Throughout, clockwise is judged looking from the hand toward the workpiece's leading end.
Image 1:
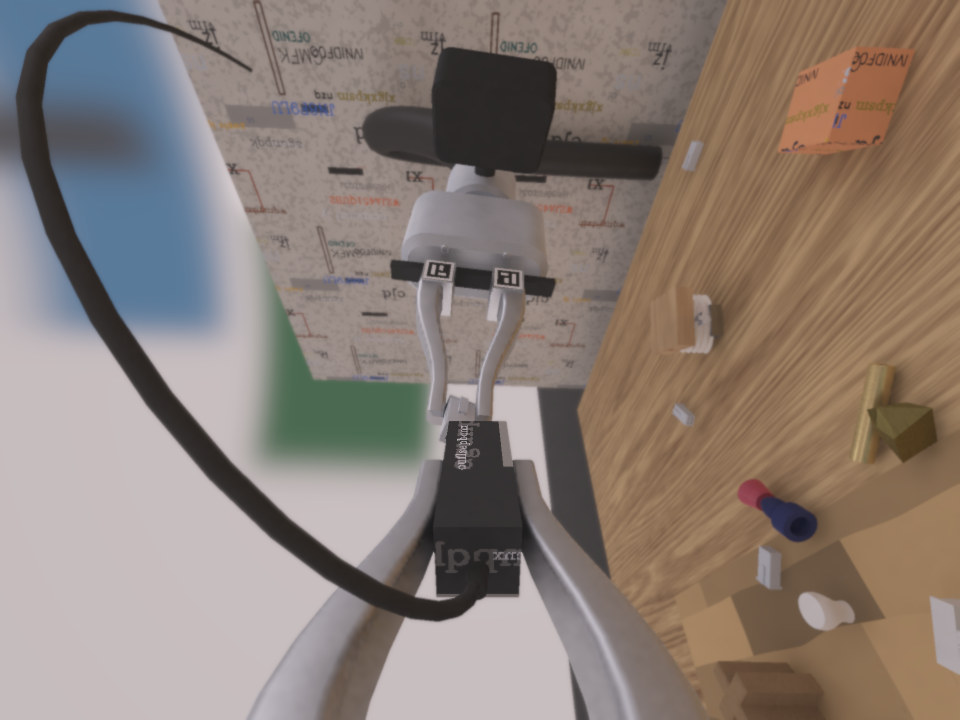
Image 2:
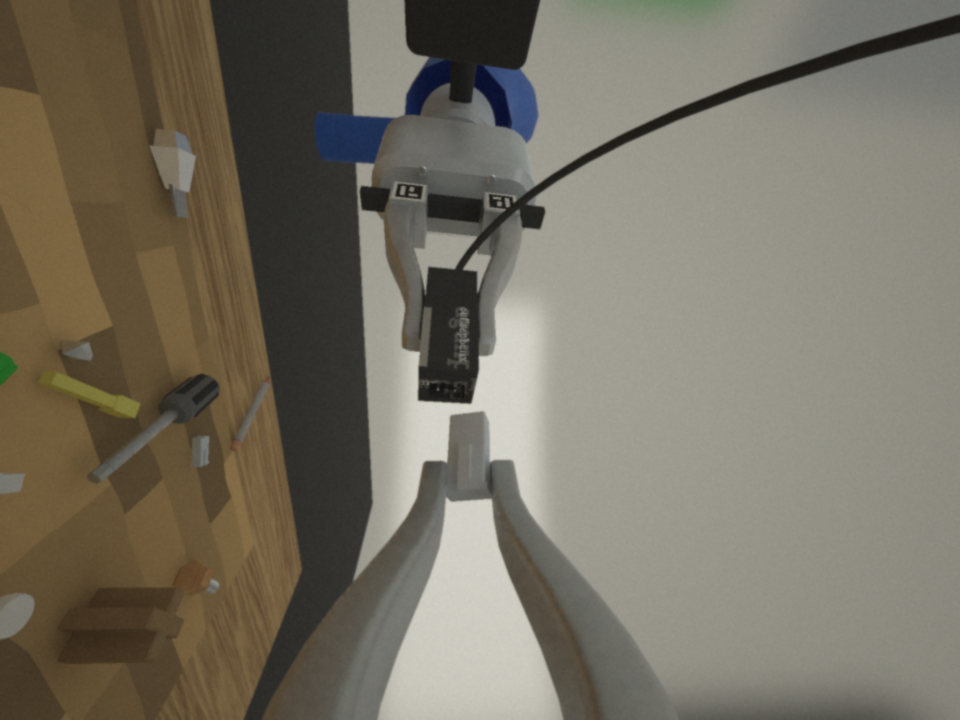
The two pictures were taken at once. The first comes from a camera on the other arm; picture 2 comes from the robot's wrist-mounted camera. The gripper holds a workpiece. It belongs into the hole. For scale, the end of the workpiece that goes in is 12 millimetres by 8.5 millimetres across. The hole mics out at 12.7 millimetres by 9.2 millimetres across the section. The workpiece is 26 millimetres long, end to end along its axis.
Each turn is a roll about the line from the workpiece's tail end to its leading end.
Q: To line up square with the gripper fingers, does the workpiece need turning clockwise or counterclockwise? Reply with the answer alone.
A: clockwise
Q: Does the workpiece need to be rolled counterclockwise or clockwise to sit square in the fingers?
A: clockwise
